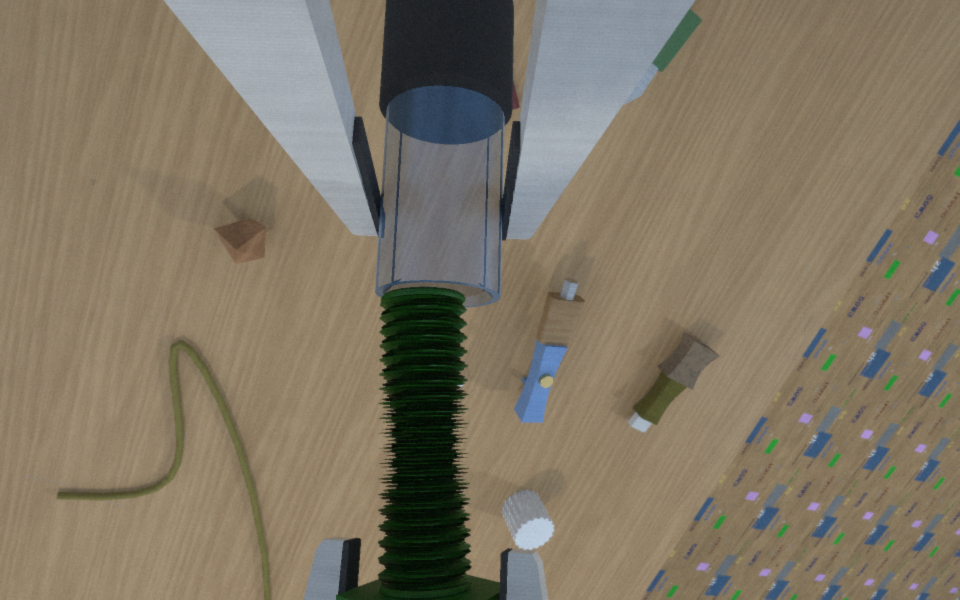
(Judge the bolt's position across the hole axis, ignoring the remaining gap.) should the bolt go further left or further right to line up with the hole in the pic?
further right
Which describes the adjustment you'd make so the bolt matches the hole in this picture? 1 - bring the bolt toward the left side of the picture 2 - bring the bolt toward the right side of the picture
2
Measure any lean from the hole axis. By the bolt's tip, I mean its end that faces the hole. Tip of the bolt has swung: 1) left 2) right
1
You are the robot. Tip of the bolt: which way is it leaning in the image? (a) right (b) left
b
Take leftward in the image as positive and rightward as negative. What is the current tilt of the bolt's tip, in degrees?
3°
